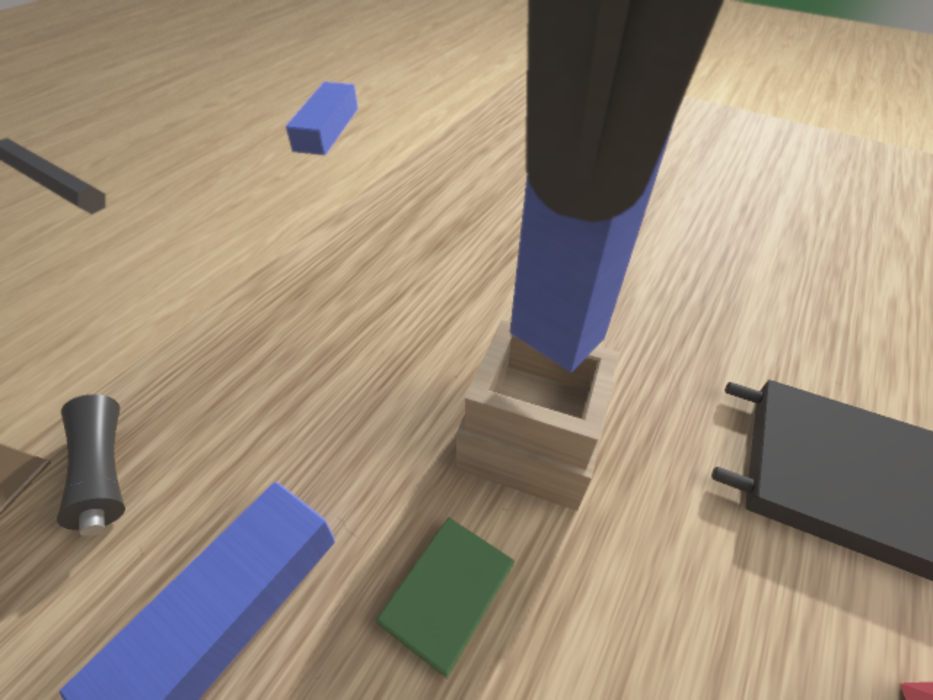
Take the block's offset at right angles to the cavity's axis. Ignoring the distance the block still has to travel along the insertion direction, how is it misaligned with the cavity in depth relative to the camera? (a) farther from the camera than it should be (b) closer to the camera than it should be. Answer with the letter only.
a
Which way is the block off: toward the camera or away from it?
Away from the camera, 4.0 mm.
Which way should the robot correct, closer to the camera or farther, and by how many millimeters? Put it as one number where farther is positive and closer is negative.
-4.0 mm
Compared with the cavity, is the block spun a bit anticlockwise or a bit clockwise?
clockwise
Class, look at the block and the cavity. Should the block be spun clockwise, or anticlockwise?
anticlockwise
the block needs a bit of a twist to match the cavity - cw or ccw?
ccw
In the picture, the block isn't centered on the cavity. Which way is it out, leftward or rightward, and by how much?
Rightward, 1.0 mm
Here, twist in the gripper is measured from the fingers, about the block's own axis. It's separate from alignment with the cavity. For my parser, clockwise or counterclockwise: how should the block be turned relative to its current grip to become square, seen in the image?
counterclockwise
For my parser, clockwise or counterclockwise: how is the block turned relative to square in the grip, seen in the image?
clockwise
